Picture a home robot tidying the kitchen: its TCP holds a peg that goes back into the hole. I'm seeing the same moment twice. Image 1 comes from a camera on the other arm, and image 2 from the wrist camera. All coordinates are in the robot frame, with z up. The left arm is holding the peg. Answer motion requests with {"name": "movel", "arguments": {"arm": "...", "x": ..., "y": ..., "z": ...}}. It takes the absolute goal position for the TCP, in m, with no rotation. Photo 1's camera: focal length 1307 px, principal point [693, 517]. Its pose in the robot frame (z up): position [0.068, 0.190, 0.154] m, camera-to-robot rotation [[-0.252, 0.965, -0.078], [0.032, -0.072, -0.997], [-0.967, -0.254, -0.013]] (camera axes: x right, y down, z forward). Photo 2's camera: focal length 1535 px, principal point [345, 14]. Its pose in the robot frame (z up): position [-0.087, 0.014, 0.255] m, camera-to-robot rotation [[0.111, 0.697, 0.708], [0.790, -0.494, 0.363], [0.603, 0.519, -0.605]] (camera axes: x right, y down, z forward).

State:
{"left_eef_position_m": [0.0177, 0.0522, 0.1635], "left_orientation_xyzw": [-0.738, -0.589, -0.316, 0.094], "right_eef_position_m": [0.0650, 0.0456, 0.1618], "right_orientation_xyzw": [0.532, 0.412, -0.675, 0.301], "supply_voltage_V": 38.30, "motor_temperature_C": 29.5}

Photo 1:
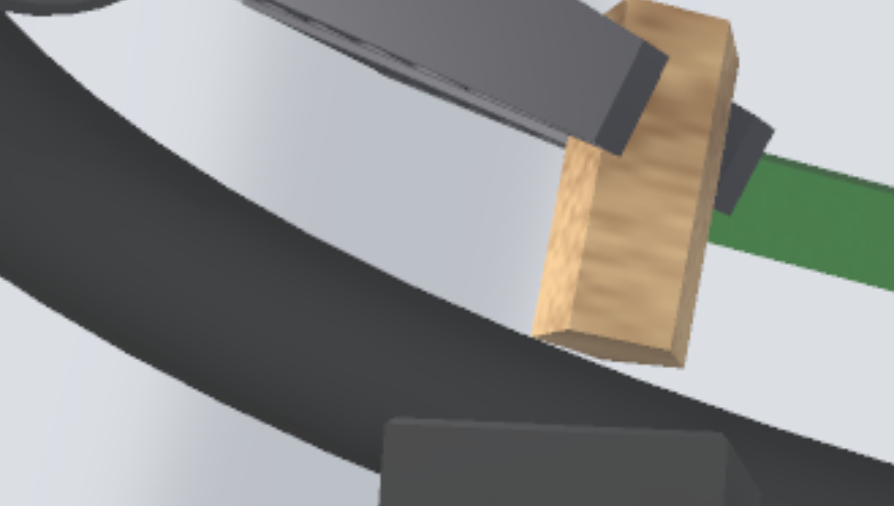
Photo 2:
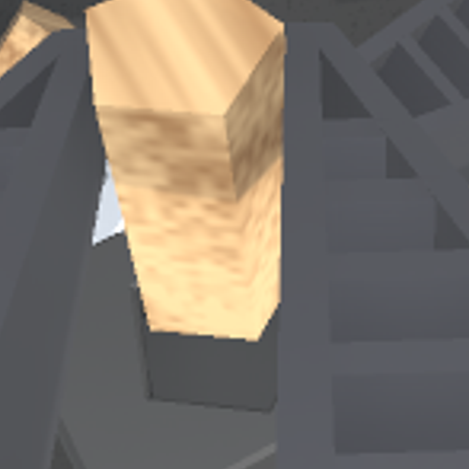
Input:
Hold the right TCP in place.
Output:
{"name": "movel", "arguments": {"arm": "right", "x": 0.0650, "y": 0.0456, "z": 0.1618}}
